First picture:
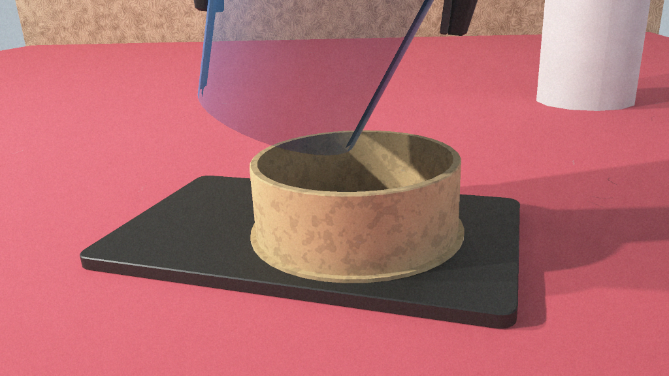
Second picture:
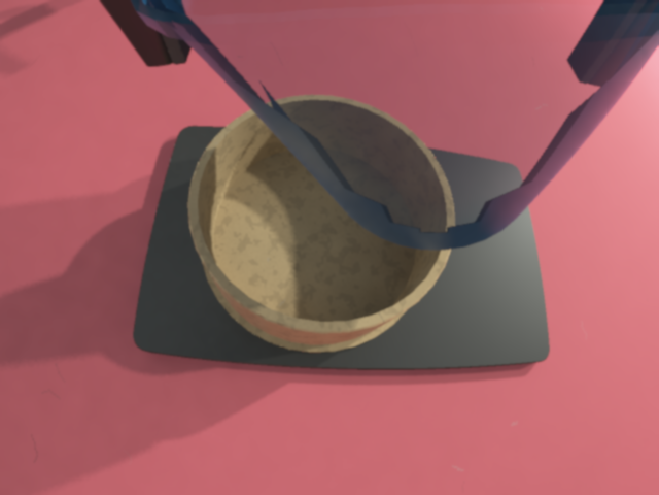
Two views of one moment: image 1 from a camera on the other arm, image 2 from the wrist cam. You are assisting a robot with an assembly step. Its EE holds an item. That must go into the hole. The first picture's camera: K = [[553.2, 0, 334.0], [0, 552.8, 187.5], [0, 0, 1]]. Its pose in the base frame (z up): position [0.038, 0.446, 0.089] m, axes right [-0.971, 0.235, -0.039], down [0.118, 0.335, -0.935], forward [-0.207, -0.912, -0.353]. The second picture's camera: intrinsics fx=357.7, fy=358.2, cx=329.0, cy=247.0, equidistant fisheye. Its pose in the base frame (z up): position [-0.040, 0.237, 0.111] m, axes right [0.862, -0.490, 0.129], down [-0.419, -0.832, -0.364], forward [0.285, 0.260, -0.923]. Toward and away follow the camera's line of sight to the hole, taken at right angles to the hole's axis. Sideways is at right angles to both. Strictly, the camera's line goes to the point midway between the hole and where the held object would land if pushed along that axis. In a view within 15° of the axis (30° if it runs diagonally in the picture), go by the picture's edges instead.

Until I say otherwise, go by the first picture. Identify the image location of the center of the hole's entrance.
(354, 156)
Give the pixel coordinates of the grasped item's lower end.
(278, 116)
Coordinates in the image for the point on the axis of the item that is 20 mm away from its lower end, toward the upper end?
(297, 59)
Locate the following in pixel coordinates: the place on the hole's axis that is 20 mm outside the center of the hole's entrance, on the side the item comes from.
(352, 98)
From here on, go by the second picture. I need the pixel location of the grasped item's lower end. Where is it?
(431, 145)
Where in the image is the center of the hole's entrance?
(326, 192)
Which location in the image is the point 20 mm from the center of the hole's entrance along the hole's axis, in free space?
(338, 144)
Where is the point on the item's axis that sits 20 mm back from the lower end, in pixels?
(430, 87)
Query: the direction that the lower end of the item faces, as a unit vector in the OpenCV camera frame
[0.25, 0.33, 0.91]
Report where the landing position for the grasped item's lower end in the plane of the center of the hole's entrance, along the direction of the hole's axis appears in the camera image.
(412, 177)
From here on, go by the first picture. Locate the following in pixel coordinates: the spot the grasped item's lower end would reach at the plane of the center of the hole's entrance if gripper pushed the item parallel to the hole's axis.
(282, 159)
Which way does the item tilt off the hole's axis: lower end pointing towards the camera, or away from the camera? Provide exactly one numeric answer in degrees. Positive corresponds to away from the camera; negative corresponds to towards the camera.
6
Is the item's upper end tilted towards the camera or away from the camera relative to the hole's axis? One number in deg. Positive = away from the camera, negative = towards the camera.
-6
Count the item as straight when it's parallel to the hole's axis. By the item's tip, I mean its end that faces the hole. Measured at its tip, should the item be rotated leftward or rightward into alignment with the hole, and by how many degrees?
Rightward, 21°
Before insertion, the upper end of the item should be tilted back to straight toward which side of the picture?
Left
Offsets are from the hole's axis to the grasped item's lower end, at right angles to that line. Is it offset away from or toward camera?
Away
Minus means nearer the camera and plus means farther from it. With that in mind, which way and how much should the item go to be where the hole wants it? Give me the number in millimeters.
-1.1 mm
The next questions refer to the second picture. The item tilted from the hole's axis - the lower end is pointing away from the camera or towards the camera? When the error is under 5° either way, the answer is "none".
away
